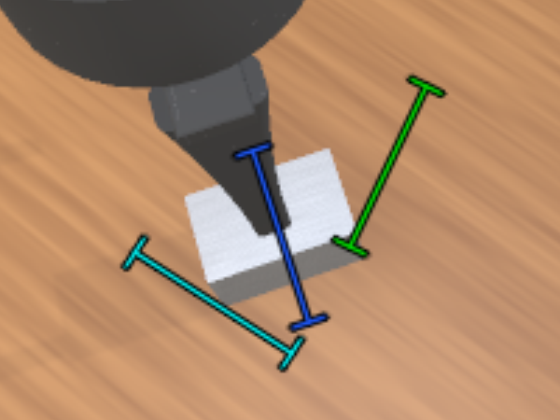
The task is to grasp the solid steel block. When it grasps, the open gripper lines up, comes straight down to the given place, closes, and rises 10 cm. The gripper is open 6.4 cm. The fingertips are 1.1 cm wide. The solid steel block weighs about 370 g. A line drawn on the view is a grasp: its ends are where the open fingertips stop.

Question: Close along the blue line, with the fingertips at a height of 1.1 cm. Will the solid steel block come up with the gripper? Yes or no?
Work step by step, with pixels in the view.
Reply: Open fingertips: (252, 150) and (308, 322)
Way in: clear.
The fingers overlap it by 2.1 cm from their tips.
Width at the pads: 3.0 cm
Once gripped, the pads press on it head-on.
Weight: about 370 g
Center of mass: (276, 228), 0.1 cm horizontally from the middle of where it's gripped
The pads can hold that.
Answer: Yes
